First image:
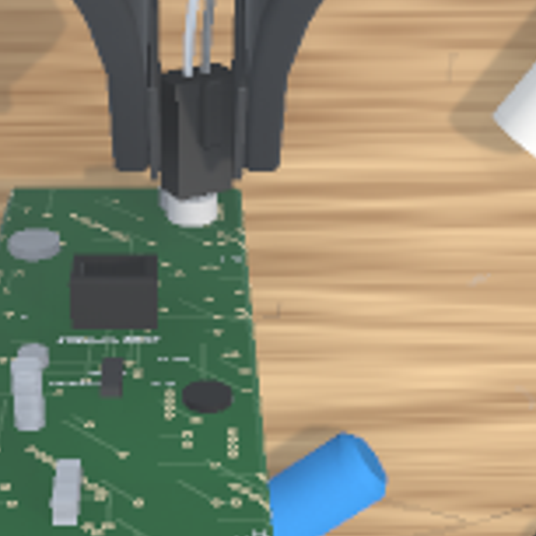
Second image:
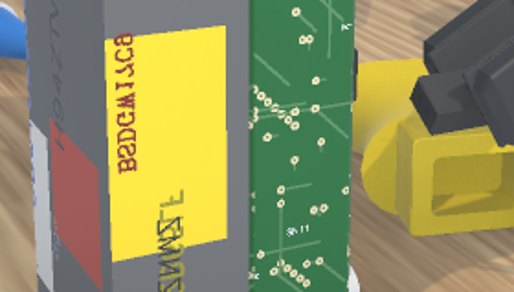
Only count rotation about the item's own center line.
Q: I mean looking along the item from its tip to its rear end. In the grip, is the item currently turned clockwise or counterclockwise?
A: clockwise

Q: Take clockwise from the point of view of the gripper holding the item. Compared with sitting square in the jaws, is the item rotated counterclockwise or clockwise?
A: counterclockwise

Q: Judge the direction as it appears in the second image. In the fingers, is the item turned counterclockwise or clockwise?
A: clockwise
